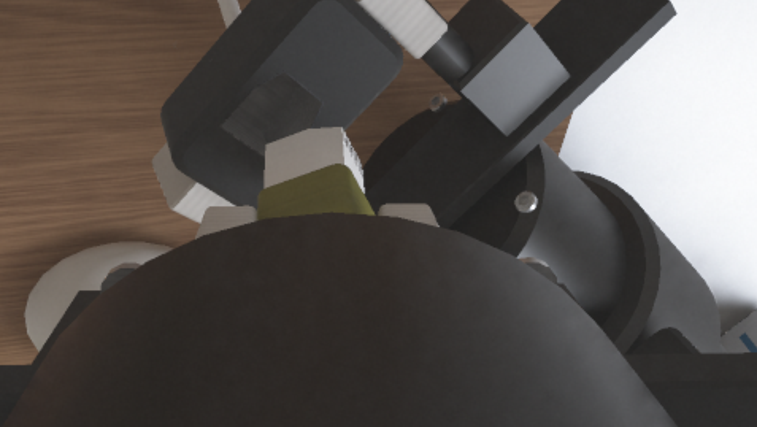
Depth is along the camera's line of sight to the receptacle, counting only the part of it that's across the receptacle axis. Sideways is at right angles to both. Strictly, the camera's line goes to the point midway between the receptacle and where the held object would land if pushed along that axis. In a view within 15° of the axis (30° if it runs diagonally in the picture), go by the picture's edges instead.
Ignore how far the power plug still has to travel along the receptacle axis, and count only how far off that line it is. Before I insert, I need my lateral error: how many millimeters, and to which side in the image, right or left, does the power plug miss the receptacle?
3.1 mm, right

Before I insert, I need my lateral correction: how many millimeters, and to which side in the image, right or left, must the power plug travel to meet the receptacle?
3.1 mm, left

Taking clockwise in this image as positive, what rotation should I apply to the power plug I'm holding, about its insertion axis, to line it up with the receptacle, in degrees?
-20°

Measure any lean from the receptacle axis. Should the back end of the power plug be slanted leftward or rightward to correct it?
It should be slanted rightward.

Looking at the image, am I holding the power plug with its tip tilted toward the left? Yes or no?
No

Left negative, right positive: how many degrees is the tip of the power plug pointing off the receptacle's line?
17°

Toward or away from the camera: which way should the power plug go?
Toward the camera

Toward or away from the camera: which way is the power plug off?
Away from the camera
